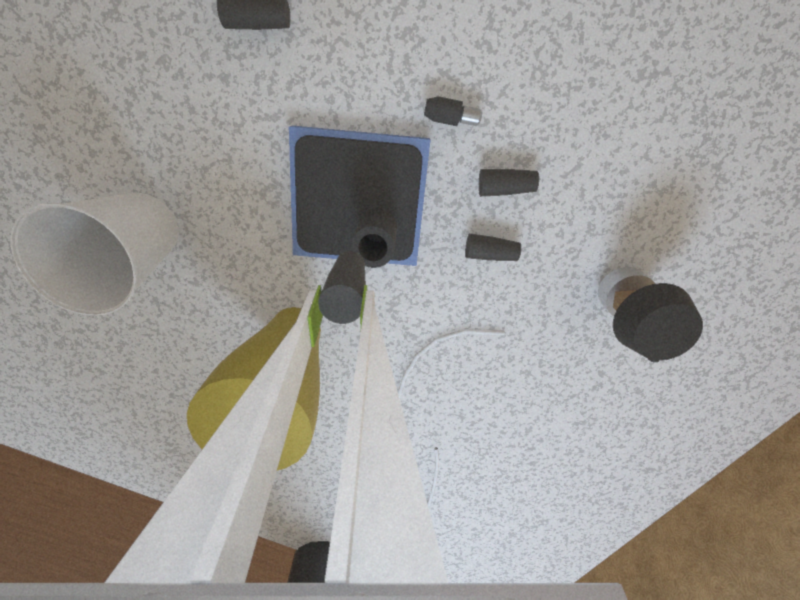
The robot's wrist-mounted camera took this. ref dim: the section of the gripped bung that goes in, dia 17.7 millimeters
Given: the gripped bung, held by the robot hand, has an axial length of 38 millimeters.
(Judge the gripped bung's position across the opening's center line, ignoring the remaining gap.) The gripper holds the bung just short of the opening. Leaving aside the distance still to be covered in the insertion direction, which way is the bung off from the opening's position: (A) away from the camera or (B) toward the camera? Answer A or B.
B
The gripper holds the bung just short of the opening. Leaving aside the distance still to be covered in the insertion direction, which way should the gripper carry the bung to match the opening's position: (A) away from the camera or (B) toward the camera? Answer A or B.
A
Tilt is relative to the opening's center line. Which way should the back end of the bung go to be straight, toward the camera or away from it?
Toward the camera, by 3°.
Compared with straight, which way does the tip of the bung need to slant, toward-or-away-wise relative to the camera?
Away from the camera
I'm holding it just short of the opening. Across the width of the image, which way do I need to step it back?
To the right.
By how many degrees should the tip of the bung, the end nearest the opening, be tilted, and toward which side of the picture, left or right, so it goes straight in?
2° to the right
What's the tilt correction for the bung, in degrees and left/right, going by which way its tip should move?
2° right
